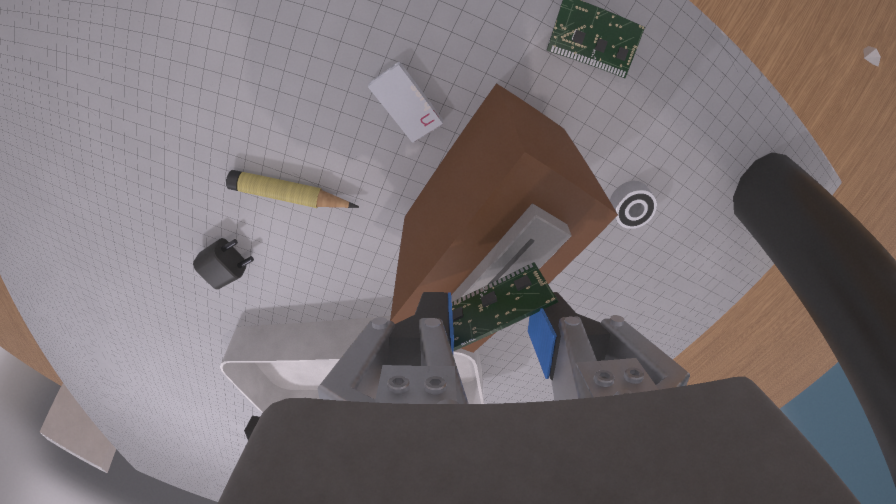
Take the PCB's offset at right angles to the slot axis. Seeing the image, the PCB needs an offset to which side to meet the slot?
The right
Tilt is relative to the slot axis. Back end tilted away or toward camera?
toward
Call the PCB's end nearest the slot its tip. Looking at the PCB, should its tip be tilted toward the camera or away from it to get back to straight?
toward
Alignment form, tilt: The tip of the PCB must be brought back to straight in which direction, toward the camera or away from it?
The tip must be brought back 20.3° toward the camera.
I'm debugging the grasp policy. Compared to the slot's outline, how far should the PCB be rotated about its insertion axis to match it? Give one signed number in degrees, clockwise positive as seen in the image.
-31.0°
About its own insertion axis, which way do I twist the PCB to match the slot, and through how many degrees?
Counterclockwise, through 31.0 degrees.
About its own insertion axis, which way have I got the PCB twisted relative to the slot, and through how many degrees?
Clockwise, through 31.0 degrees.
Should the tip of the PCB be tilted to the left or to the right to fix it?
The tip should be tilted to the right.
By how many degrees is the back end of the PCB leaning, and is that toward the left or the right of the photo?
3.8°, toward the right.
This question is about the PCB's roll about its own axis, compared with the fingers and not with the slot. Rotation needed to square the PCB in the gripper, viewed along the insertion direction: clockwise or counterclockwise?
Clockwise
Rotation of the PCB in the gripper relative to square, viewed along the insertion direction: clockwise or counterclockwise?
Counterclockwise
